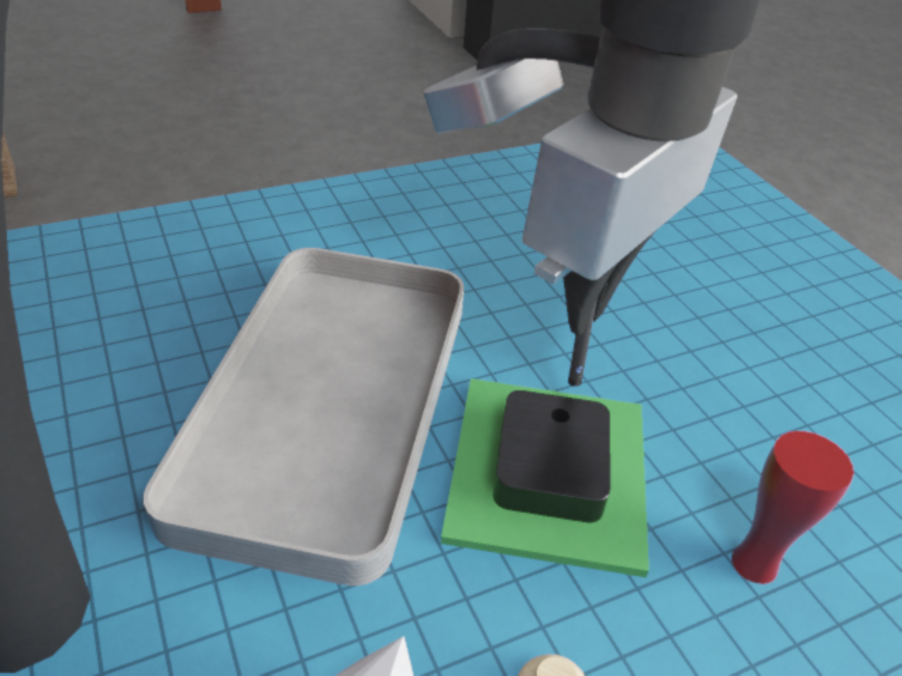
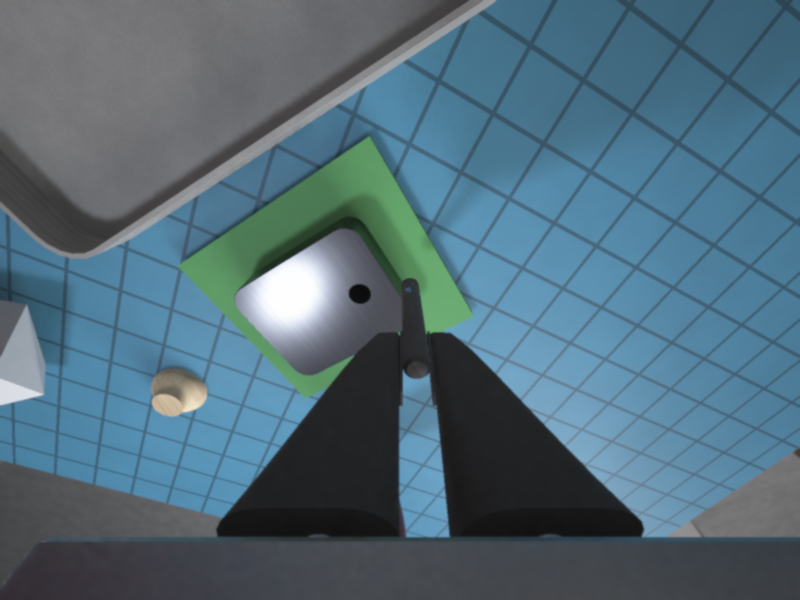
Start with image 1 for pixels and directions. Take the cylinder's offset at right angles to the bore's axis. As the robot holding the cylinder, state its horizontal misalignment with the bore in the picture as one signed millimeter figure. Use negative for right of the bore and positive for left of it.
-4 mm

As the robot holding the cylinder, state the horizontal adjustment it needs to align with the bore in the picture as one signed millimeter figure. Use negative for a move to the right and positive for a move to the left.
+4 mm

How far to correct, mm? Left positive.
4 mm

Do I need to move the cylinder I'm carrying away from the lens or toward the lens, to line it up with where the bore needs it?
I need to move it toward the lens.

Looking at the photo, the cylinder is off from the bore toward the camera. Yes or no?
No

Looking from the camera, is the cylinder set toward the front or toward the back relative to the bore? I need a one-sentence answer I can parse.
It is set toward the back.

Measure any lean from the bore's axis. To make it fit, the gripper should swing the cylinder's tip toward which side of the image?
Left

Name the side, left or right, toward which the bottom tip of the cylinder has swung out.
right
